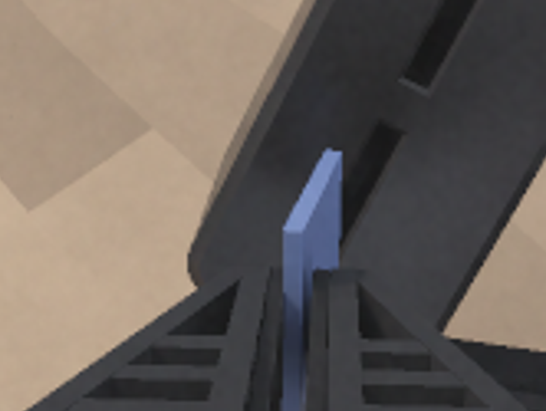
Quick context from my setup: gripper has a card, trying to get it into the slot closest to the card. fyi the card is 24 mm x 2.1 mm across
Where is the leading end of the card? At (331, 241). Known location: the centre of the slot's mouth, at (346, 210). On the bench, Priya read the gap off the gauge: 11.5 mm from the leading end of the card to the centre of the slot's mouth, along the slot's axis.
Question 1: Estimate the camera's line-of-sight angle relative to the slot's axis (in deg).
17.0

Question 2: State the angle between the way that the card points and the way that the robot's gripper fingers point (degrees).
7.0

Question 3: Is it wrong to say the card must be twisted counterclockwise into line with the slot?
Yes

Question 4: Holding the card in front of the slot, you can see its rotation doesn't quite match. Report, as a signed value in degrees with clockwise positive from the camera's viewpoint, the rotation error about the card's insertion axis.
-25.9 degrees

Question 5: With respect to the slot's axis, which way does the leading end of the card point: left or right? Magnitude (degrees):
7.0° right

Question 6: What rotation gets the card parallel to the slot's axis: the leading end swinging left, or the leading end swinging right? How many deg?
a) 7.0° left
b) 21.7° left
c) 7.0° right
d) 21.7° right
a

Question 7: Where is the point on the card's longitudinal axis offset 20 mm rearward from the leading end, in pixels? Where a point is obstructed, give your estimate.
(308, 297)

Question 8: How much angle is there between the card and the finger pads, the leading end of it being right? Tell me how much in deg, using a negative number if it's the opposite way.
7.0

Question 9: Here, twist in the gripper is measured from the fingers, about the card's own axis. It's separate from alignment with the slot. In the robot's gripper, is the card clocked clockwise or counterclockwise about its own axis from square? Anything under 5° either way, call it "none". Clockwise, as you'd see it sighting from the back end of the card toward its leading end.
none

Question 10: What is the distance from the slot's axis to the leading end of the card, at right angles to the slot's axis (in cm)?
0.21
